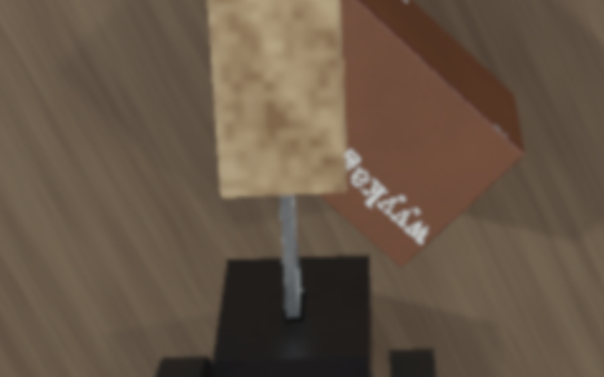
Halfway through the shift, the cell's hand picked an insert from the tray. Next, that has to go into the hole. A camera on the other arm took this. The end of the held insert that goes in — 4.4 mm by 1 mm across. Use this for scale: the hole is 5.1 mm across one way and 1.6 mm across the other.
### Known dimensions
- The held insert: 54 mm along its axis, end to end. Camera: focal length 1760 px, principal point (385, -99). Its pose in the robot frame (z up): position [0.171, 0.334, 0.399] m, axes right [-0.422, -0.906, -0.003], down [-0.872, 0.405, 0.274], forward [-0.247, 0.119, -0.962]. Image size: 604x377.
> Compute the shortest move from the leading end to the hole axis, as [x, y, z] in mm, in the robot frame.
[0.1, 0.0, -1.7]
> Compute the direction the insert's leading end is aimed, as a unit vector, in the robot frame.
[-0.92, 0.39, -0.05]
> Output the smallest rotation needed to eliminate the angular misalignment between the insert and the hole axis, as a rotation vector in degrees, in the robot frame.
[0, 0, 0]
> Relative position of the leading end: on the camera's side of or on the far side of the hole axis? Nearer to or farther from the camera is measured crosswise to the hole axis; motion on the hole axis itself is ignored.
camera's side
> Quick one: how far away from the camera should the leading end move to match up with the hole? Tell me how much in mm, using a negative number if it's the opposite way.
2
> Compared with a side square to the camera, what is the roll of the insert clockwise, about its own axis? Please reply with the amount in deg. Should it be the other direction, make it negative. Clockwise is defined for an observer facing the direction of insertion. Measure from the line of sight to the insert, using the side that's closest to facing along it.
3
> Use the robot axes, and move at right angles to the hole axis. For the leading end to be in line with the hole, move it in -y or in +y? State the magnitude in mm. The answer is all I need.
0 mm
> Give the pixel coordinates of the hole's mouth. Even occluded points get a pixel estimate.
(294, 305)
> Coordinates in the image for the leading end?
(293, 303)
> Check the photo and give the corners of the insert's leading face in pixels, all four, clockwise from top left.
(287, 289), (299, 289), (299, 317), (286, 318)
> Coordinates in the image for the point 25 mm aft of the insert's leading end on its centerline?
(278, 27)
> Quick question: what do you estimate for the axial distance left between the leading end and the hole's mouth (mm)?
1 mm
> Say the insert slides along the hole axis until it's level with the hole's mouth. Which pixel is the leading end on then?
(294, 315)
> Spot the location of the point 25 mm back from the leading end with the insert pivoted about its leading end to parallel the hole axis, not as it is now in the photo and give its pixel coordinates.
(278, 27)
